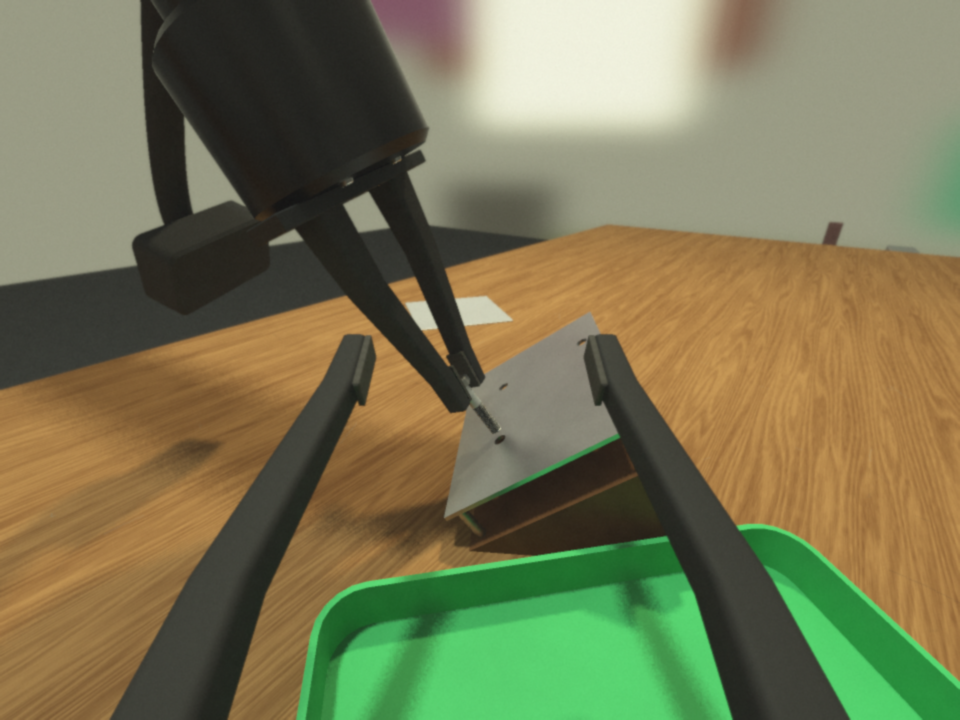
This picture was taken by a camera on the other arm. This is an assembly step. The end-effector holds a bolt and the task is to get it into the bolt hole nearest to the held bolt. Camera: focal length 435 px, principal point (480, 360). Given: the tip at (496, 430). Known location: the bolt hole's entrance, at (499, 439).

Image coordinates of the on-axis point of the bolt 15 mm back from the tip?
(479, 408)
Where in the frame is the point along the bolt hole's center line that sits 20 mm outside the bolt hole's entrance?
(477, 411)
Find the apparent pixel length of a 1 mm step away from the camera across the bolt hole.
0.9
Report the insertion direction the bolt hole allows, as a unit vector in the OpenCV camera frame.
[0.57, 0.76, 0.30]
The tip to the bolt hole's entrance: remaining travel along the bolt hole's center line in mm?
3.2 mm
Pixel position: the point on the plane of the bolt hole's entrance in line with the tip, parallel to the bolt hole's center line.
(500, 434)
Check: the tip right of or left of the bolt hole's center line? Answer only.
right
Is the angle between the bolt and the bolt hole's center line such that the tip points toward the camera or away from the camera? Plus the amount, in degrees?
0.1 degrees toward
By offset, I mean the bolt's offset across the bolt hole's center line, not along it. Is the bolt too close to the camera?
No.
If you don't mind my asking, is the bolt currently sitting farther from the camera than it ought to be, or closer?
farther
